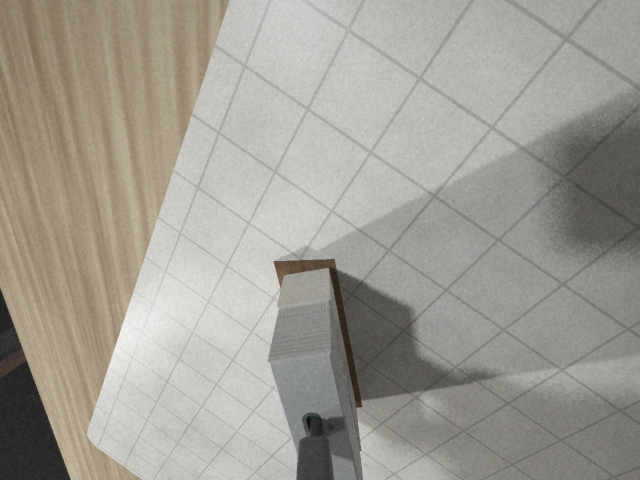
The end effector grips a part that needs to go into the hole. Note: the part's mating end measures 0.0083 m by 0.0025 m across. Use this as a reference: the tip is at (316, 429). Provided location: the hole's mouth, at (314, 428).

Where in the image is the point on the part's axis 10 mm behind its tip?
(316, 468)
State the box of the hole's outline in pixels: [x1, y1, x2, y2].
[306, 415, 321, 440]
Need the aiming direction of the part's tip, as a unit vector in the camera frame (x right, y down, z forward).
[0.00, -0.36, 0.93]
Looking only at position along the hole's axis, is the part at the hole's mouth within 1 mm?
yes
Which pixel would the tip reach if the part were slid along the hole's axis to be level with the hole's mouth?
(316, 428)
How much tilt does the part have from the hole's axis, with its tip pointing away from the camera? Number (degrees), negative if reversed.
0
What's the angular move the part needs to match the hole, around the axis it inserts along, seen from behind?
4 degrees counterclockwise
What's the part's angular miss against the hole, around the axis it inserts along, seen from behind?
4 degrees clockwise
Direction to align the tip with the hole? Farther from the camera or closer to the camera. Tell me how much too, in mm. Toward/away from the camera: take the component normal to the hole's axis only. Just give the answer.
0 mm
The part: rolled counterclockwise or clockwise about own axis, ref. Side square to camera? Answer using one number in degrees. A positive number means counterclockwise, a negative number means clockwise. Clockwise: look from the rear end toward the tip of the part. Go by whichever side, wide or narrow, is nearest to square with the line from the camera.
7
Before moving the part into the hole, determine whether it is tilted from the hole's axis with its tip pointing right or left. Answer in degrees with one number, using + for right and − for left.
0
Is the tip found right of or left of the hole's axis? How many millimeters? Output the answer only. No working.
right, 1 mm
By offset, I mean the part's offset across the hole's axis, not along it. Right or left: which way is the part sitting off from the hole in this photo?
right
